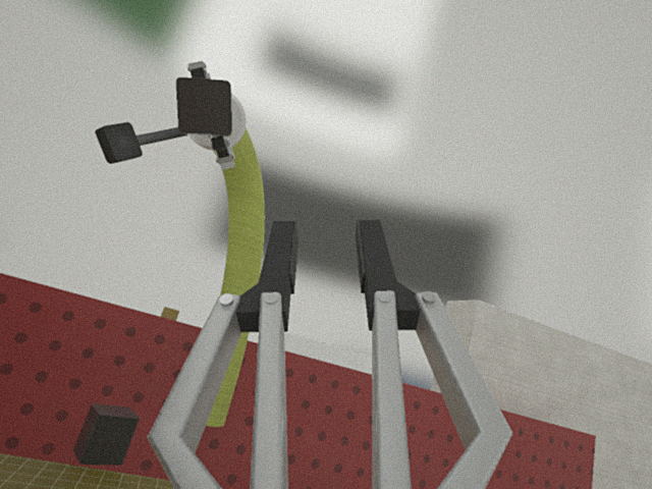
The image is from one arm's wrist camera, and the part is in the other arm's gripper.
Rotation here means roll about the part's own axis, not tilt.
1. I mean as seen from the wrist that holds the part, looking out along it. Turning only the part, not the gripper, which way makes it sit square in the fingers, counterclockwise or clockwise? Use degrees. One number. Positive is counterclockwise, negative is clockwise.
-15
